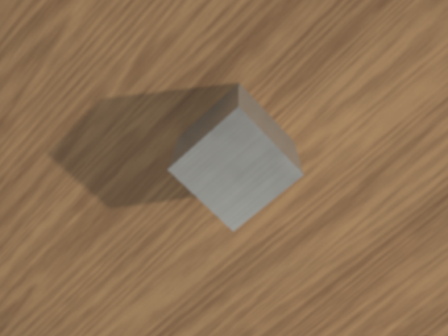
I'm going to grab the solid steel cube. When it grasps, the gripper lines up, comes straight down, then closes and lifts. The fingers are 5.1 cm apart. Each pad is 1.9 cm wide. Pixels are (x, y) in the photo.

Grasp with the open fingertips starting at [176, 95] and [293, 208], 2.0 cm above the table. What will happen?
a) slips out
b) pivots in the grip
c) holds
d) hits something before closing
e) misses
c
